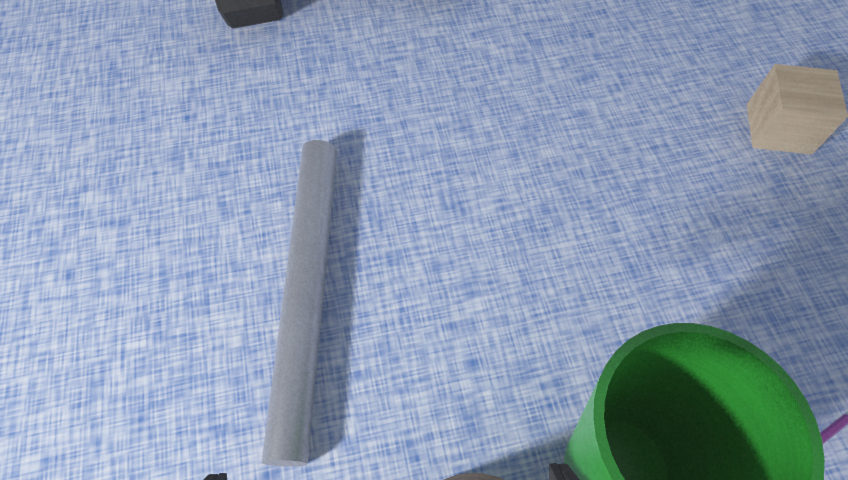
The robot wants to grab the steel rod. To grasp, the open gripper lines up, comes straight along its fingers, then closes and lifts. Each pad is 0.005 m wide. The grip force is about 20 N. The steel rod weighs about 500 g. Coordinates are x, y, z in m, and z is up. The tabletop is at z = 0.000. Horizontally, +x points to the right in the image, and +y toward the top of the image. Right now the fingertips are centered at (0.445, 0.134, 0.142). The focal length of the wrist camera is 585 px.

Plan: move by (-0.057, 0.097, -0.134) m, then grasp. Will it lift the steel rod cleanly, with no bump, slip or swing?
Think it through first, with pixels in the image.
Open fingertips: (226, 314) and (379, 310)
Their height above the table: 0.008 m
Way in: clear.
The fingers overlap it by 0.017 m from their tips.
Width at the pads: 0.020 m
Once gripped, the pads press on it head-on.
Weight: about 500 g
Center of mass: (304, 285)
The pads can hold that.
Answer: Yes
